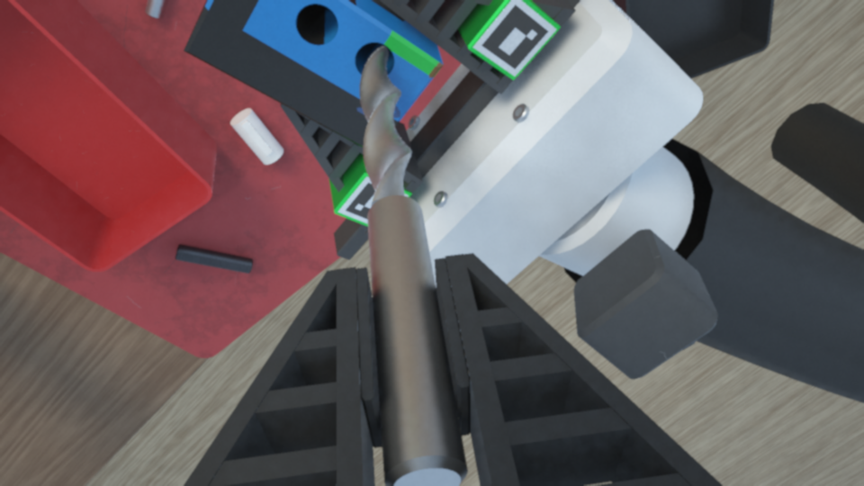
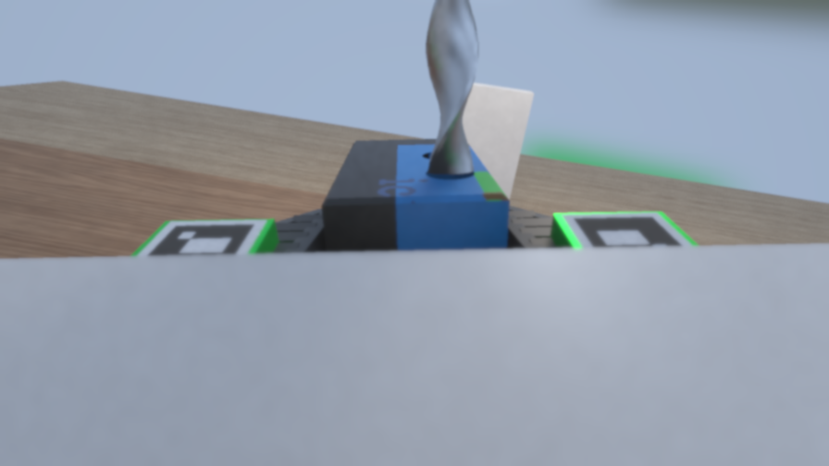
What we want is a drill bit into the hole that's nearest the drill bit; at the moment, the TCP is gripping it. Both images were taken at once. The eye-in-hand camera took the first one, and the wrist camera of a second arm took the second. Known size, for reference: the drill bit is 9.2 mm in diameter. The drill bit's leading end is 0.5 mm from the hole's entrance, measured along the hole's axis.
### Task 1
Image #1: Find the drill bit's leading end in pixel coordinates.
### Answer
(376, 63)
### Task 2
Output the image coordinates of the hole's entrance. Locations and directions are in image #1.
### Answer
(374, 61)
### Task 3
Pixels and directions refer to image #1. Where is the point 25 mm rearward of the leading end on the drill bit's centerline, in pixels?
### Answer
(383, 117)
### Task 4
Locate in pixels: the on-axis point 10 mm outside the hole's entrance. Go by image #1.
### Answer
(377, 81)
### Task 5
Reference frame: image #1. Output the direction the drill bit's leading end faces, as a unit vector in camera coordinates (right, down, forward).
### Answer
[-0.12, -0.67, 0.73]
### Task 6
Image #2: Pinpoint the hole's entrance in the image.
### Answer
(450, 173)
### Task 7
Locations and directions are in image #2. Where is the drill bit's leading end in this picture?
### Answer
(450, 171)
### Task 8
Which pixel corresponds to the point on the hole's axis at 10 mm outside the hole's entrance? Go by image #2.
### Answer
(450, 119)
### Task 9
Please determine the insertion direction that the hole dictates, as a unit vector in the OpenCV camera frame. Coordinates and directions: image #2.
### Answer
[0.02, 0.92, 0.38]
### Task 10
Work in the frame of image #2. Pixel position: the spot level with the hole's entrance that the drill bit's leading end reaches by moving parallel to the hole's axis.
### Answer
(450, 173)
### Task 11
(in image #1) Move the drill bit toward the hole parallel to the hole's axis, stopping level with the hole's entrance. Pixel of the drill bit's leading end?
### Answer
(376, 62)
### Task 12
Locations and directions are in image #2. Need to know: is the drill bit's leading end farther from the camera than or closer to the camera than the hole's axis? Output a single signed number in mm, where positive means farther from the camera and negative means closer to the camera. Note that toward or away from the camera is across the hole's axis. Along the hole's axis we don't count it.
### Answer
-0.5
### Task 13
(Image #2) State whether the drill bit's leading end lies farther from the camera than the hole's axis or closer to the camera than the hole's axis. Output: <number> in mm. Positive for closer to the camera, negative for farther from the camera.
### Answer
0.5
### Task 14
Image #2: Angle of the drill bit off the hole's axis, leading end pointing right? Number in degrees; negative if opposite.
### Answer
0
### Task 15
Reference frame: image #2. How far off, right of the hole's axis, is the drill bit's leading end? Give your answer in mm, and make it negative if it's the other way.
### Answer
0.1
